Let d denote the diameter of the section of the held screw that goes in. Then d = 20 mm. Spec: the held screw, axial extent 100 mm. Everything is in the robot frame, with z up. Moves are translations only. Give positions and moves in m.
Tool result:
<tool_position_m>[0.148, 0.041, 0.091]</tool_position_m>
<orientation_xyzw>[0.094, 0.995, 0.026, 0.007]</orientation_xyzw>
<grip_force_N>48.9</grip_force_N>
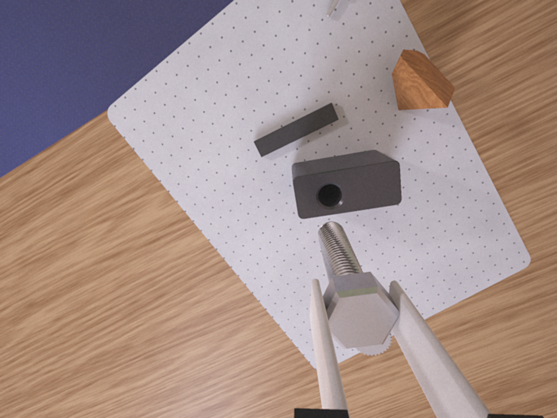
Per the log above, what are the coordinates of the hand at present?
[0.148, 0.041, 0.091]
